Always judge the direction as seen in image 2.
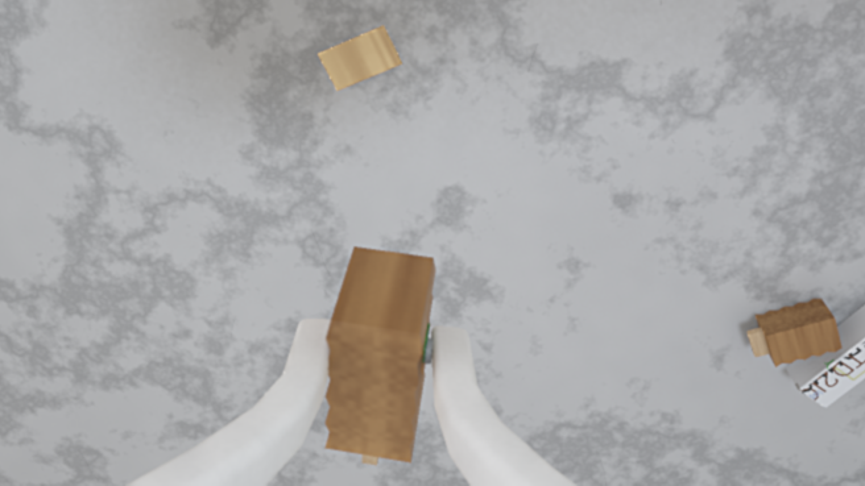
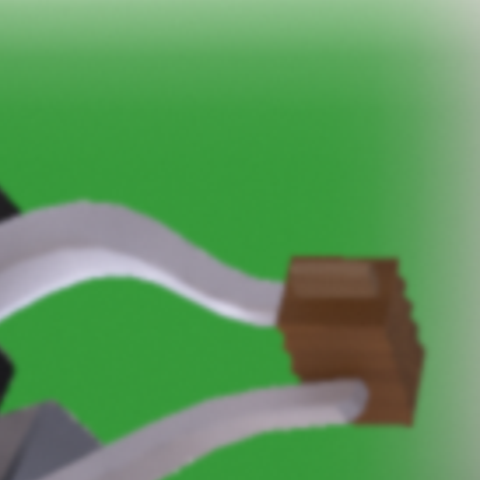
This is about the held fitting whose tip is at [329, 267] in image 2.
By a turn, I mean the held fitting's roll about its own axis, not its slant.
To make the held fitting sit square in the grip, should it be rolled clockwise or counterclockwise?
Clockwise
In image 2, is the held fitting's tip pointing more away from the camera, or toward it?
Toward
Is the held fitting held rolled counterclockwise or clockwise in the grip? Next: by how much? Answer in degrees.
7 deg counterclockwise
